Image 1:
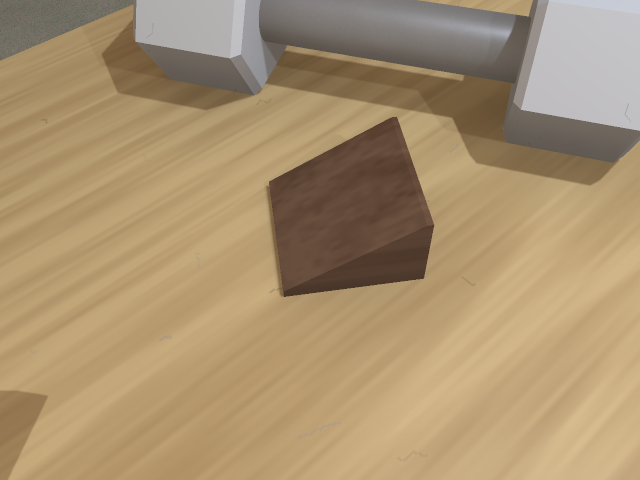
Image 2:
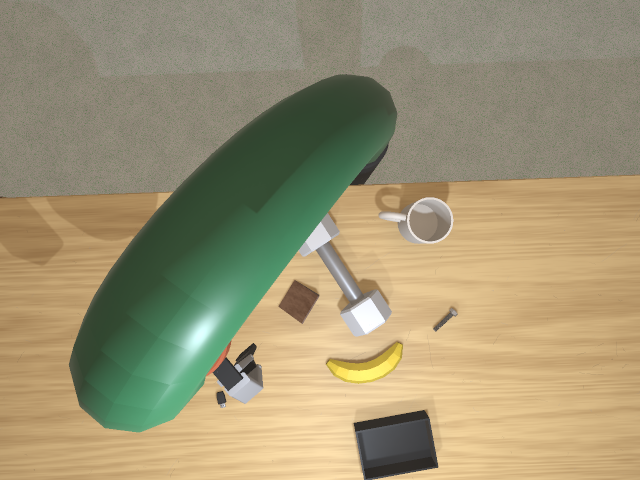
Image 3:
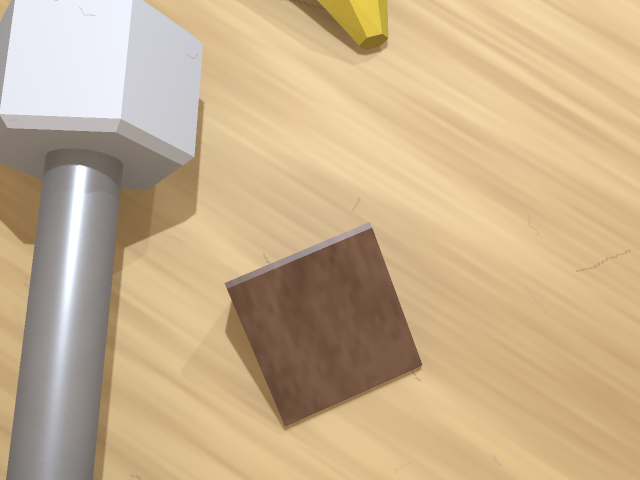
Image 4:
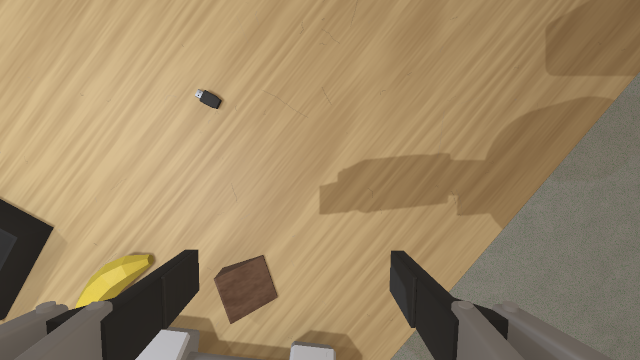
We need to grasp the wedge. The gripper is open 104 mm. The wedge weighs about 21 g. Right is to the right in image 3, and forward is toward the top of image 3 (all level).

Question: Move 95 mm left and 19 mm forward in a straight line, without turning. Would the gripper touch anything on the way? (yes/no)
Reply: no
